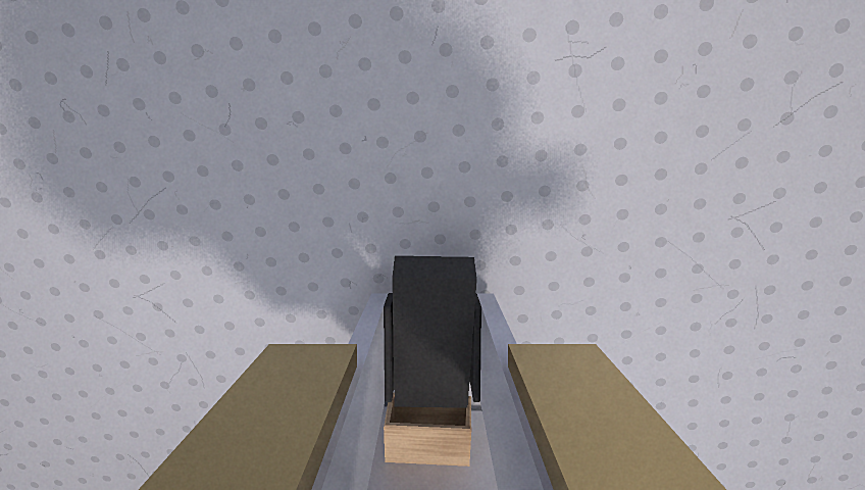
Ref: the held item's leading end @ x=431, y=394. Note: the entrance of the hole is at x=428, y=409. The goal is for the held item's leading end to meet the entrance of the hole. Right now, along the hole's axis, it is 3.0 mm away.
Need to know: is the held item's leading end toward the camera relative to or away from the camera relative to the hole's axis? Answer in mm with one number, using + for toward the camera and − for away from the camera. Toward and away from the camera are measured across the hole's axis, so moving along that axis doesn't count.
-2.6
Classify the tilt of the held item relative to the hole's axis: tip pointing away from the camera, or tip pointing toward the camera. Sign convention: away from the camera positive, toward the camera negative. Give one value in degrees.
2
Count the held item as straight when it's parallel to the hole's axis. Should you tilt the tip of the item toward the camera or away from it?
toward
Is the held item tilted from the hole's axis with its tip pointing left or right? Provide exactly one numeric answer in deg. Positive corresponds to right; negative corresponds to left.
-1
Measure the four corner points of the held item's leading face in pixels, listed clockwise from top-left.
x=396, y=381, x=465, y=382, x=467, y=407, x=394, y=406
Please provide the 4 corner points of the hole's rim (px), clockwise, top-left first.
x=393, y=394, x=466, y=398, x=466, y=425, x=389, y=422
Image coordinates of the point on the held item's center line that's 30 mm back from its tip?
x=433, y=299
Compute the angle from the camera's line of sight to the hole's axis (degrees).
46 degrees
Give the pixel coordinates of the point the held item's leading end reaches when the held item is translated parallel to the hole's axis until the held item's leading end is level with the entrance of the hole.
x=430, y=402
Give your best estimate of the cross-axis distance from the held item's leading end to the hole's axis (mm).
2.7 mm
